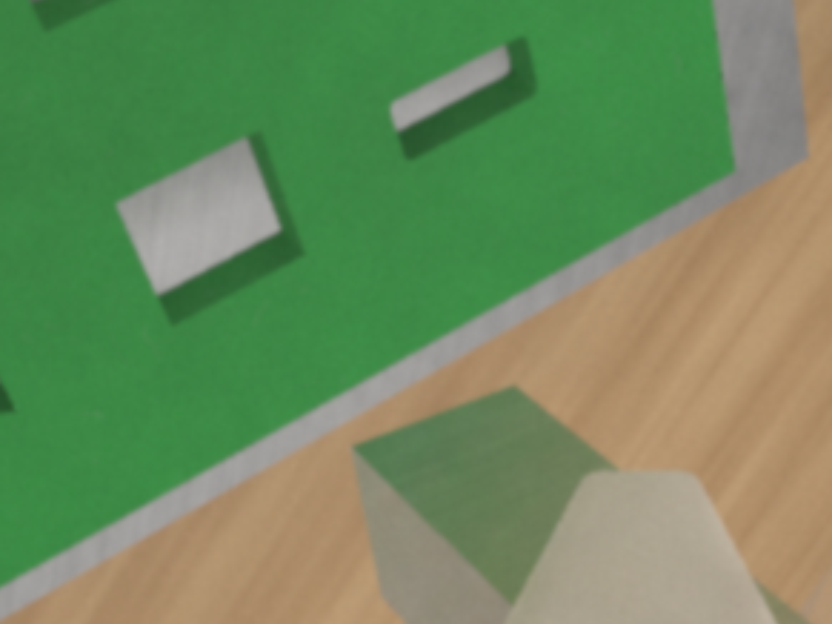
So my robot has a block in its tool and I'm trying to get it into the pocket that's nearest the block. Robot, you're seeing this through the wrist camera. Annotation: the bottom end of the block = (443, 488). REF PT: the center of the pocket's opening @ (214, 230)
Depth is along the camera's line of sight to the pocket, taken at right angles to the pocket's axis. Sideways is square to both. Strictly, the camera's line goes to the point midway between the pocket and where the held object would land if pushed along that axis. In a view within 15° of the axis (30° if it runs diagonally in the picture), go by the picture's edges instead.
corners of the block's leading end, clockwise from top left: (356, 447), (504, 391), (524, 526), (384, 583)
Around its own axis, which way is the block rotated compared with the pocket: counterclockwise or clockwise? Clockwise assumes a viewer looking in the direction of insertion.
clockwise
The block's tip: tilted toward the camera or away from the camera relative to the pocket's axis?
away
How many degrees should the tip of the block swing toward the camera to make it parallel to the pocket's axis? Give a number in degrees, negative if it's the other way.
9.1
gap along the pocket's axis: 47 mm
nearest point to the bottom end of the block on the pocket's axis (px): (452, 482)
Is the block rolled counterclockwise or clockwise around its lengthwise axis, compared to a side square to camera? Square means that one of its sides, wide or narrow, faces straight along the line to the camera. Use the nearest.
clockwise
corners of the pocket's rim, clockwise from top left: (116, 203), (260, 130), (305, 254), (171, 327)
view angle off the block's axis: 38.1°
